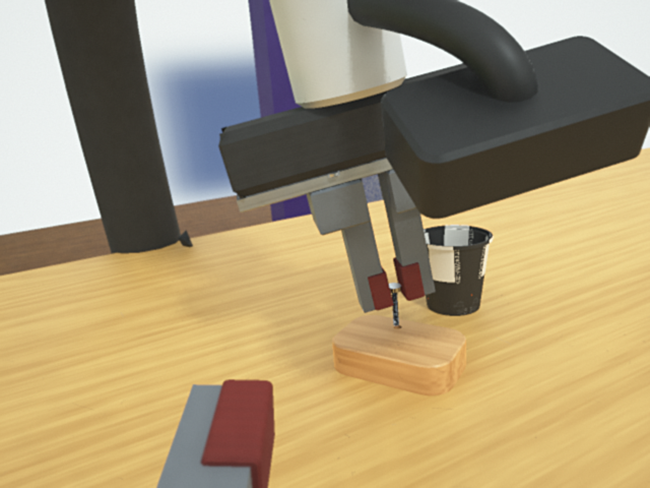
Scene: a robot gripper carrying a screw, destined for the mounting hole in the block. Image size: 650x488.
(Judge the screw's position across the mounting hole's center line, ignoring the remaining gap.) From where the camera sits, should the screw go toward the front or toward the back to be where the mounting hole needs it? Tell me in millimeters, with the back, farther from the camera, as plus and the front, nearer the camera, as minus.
-2 mm

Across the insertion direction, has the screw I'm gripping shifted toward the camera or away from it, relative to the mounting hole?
It has shifted away from the camera.
